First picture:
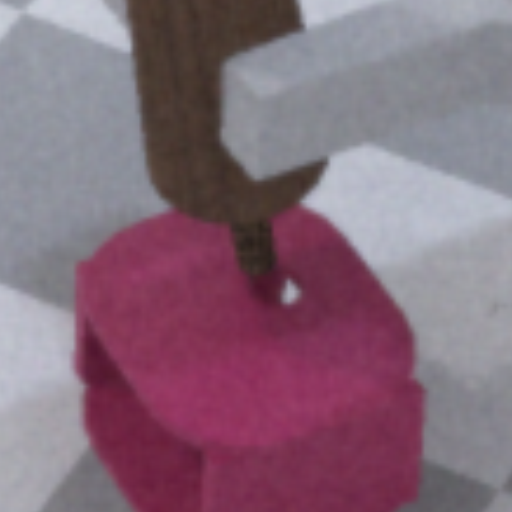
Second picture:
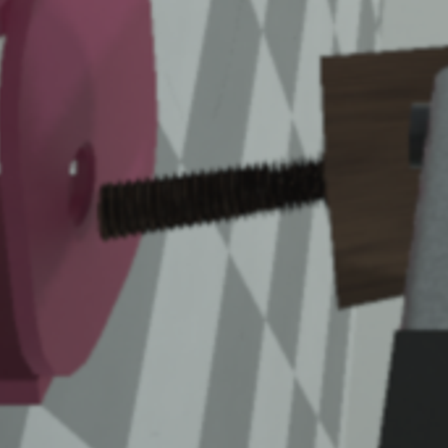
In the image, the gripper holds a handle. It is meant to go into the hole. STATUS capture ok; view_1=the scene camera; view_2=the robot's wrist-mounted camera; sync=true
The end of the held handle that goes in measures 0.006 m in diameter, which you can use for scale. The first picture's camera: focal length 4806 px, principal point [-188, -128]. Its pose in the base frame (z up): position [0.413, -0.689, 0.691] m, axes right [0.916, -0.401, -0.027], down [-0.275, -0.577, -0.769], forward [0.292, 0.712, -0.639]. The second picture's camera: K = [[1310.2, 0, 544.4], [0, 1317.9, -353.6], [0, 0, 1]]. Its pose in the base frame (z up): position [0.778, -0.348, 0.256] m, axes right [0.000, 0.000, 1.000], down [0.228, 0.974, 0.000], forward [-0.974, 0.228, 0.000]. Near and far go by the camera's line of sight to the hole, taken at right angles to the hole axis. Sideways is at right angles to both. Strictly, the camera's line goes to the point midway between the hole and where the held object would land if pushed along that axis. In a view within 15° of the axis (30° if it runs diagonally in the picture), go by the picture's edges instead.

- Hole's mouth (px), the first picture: [274, 284]
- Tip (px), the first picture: [256, 260]
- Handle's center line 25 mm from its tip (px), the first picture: [237, 147]
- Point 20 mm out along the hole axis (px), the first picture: [279, 181]
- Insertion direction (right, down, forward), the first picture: [0.03, 0.77, 0.64]
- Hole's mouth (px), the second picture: [82, 183]
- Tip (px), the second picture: [102, 212]
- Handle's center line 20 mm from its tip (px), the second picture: [293, 184]
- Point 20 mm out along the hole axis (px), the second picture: [272, 183]
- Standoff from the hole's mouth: 1.5 mm
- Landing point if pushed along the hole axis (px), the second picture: [87, 212]
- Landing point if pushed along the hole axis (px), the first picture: [256, 268]

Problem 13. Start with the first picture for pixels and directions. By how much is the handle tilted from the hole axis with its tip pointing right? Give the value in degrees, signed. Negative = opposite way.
8

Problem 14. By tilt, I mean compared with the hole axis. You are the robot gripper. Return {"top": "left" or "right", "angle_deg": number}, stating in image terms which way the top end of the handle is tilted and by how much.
{"top": "left", "angle_deg": 8}

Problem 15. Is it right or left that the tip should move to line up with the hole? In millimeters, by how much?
2.7 mm right

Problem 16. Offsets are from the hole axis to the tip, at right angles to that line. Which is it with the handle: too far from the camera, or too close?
Too far from the camera, 3.1 mm.

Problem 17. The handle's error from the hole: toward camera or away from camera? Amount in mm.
Away from camera, 3.1 mm.

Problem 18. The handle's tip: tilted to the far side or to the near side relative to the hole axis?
Far side

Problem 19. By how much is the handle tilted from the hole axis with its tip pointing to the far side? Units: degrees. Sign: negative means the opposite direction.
7

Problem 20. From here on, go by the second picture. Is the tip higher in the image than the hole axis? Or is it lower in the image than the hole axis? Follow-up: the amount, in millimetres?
2.8 mm lower

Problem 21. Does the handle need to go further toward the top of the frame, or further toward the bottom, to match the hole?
Further toward the top
